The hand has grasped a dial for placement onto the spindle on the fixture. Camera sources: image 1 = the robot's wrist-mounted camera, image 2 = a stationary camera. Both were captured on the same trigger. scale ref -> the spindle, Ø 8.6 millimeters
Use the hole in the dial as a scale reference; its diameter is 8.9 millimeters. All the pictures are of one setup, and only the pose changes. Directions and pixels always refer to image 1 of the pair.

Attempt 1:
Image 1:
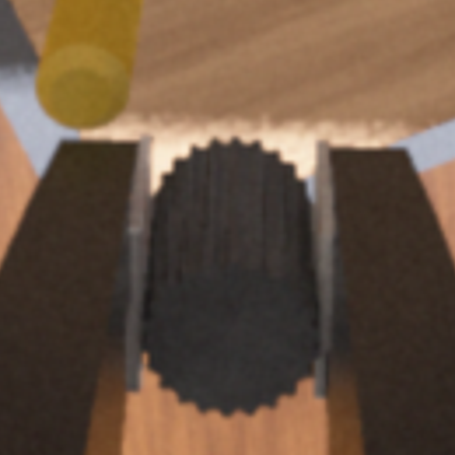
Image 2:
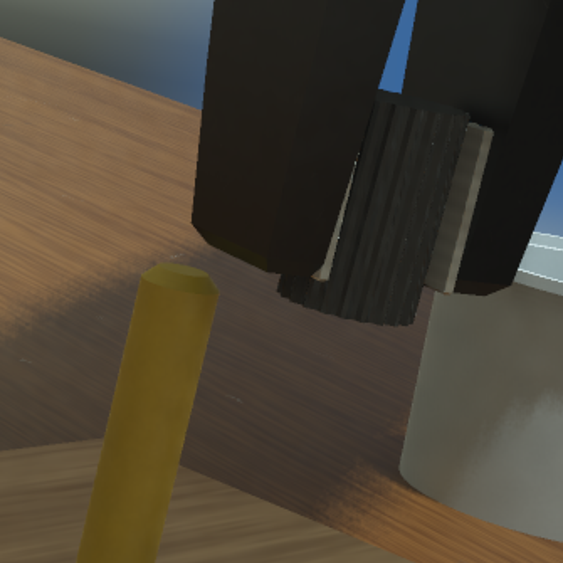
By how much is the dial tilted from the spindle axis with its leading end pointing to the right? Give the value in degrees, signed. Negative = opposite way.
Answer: -1

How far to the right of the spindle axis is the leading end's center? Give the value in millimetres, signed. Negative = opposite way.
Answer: 14.6

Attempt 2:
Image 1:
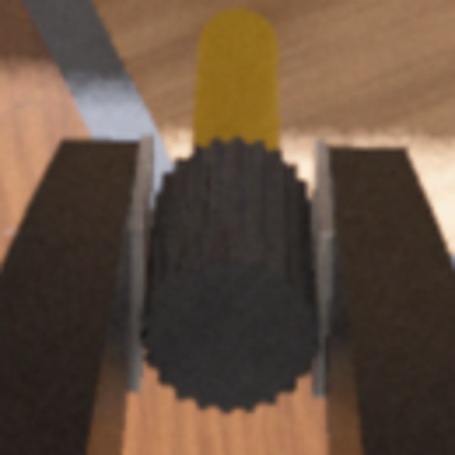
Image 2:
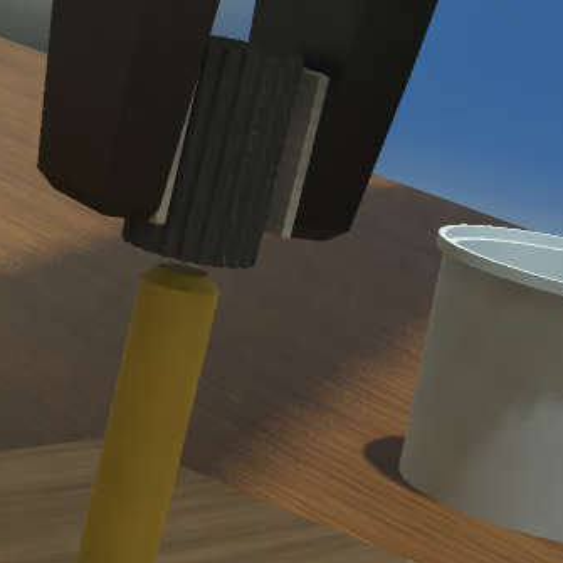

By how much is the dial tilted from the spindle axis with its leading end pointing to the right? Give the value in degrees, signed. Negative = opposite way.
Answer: 0

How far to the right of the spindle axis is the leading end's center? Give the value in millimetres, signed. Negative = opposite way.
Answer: 0.0
